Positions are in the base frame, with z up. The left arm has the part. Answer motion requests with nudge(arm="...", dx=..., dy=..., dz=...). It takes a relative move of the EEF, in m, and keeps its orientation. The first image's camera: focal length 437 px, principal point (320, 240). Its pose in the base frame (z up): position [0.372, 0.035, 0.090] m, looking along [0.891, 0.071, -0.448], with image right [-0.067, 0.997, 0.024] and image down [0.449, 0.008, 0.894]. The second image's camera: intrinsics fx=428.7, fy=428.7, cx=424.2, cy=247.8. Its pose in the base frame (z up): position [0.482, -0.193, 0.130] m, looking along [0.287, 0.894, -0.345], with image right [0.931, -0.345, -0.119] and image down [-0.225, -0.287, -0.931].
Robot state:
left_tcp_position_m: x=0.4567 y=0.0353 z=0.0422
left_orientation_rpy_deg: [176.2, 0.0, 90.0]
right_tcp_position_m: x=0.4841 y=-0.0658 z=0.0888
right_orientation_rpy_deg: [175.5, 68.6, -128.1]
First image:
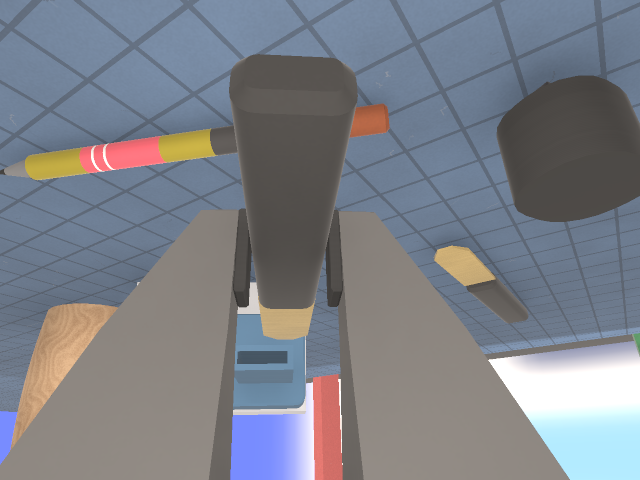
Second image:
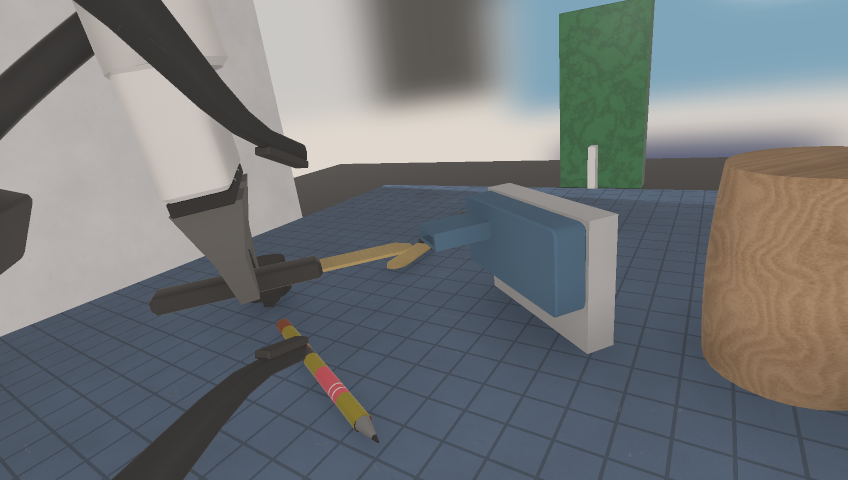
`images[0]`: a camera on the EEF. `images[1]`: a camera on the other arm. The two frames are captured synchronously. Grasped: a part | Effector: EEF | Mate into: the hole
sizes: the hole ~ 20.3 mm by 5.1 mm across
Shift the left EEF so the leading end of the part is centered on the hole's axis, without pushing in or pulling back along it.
nudge(arm="left", dx=0.0000, dy=-0.0093, dz=0.0060)
